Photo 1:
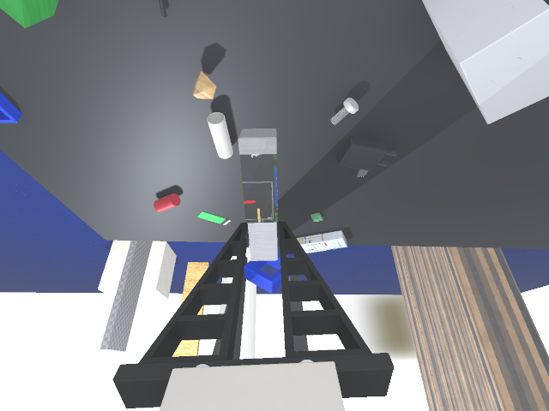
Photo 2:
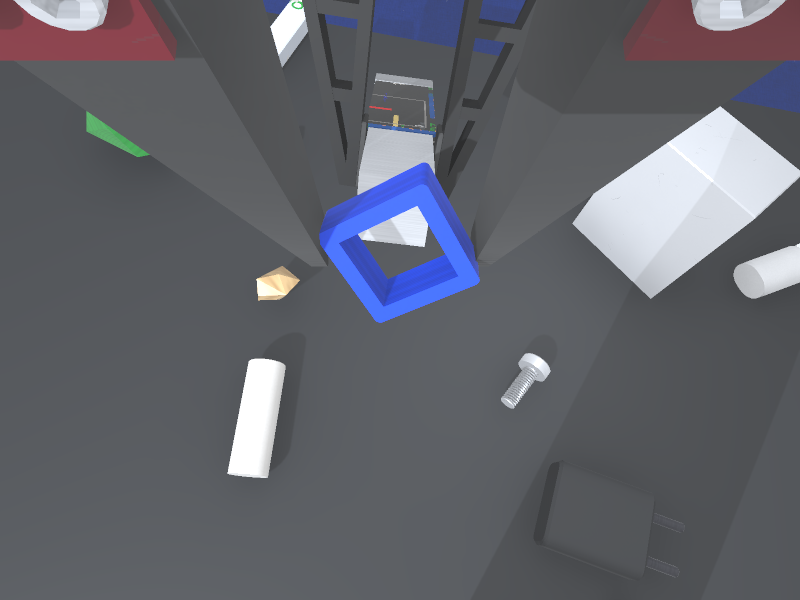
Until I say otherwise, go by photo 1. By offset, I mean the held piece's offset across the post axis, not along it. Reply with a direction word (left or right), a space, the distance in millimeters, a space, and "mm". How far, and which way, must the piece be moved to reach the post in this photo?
left 2.6 mm
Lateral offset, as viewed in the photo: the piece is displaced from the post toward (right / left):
Right
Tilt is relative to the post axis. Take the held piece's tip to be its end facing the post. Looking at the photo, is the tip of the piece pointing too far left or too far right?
It's pointing too far right.
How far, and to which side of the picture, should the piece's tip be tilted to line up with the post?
2.6° to the left
